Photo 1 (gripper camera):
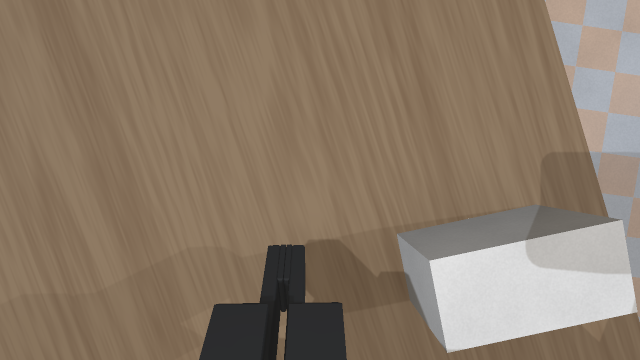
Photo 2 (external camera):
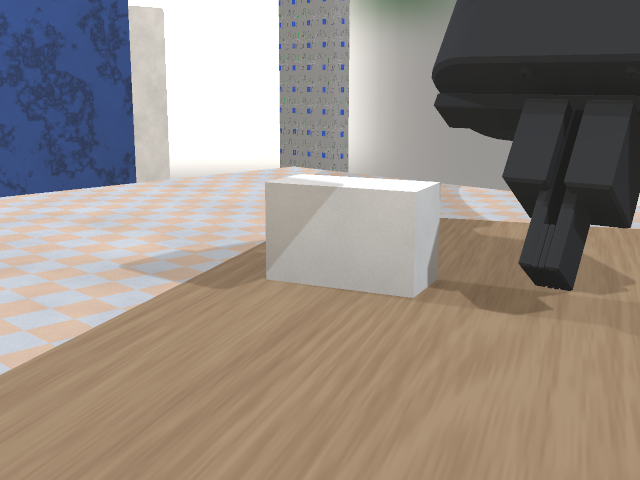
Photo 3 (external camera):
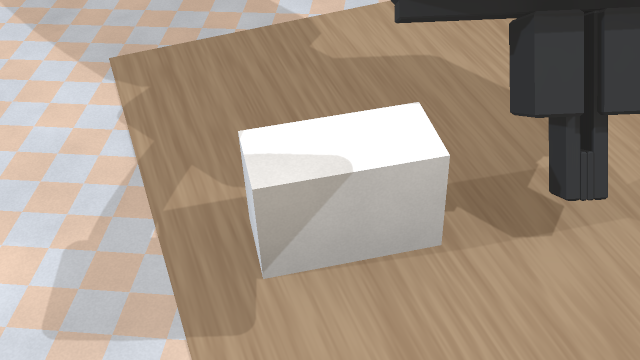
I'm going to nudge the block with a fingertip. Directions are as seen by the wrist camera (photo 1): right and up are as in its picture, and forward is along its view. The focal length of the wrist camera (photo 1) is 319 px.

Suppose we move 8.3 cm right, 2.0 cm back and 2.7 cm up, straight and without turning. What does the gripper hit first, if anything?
The block

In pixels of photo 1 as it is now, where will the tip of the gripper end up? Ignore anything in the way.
(551, 188)

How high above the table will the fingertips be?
3.2 cm

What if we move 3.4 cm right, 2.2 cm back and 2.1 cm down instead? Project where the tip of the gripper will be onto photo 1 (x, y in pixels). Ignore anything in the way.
(394, 347)
